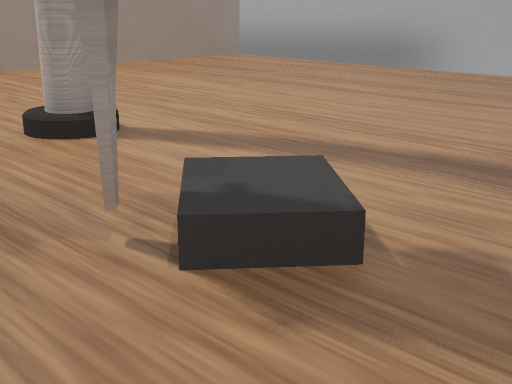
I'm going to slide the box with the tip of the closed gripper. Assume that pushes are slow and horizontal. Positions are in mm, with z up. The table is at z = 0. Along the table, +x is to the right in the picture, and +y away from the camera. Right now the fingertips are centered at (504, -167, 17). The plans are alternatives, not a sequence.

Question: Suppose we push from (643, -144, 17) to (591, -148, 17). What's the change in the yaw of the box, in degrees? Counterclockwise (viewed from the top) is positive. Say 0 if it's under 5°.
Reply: 0

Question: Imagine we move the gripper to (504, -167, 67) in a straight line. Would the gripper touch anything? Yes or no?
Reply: No

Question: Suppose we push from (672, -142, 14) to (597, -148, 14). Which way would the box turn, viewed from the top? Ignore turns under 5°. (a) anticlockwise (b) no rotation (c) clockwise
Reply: b

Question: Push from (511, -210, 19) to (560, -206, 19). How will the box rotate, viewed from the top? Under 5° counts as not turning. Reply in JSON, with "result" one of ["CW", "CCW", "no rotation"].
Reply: {"result": "CCW"}

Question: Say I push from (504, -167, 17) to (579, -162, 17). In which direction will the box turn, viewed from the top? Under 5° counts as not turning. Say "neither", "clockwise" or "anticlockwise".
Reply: anticlockwise

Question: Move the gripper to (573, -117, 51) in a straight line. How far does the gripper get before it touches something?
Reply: All the way

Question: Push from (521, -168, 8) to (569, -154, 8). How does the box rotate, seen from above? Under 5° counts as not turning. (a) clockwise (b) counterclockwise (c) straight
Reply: c

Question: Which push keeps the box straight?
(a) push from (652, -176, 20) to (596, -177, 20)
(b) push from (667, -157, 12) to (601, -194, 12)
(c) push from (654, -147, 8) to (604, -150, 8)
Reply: (c)

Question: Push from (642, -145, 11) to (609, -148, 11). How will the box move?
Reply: It slides along with almost no turn.

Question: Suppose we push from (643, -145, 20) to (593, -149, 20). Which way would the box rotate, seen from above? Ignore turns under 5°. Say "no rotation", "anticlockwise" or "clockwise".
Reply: no rotation

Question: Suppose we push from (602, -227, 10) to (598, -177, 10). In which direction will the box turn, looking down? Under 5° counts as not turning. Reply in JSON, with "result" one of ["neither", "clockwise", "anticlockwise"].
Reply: {"result": "anticlockwise"}

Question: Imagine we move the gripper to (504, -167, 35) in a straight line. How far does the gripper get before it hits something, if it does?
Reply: All the way
